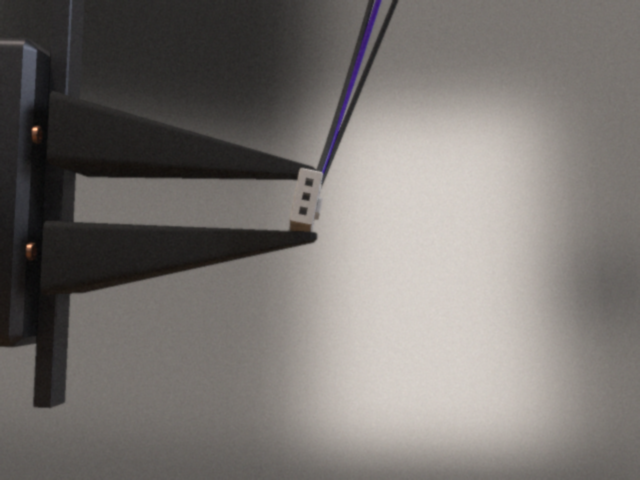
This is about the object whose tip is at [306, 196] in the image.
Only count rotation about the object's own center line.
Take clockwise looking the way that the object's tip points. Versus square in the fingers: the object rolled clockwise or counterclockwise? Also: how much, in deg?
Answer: Counterclockwise, 9.5°

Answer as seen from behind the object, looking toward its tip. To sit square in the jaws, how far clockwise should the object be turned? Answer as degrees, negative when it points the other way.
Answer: 9.5

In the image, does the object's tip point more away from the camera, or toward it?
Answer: Toward

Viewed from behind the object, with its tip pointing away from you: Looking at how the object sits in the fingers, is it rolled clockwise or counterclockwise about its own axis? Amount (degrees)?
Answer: Counterclockwise, 9.5°

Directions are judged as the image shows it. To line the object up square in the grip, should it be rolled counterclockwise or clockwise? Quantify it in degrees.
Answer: Counterclockwise, 9.5°
